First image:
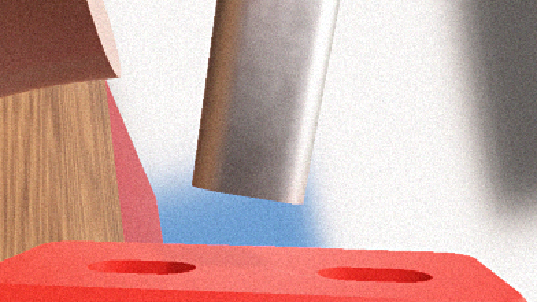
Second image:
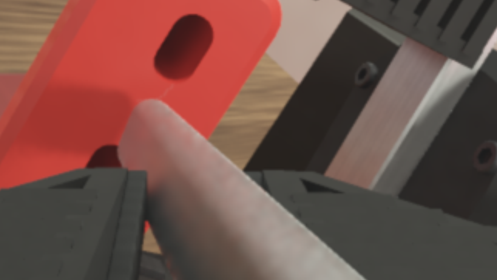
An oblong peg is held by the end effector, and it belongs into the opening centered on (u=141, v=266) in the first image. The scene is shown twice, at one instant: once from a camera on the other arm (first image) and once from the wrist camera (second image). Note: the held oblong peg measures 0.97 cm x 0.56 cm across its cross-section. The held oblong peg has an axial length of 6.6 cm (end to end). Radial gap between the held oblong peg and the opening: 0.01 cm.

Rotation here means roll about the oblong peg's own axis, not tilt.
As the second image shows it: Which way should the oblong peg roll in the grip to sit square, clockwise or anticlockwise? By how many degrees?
22° anticlockwise
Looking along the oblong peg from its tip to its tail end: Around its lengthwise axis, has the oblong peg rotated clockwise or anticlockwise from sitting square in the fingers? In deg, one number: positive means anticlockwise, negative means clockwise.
+22
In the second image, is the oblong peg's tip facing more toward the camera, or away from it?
Away
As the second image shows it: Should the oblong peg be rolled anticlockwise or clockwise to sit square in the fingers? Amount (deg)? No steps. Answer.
22° anticlockwise
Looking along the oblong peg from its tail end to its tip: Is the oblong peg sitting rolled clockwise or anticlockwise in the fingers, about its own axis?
Clockwise
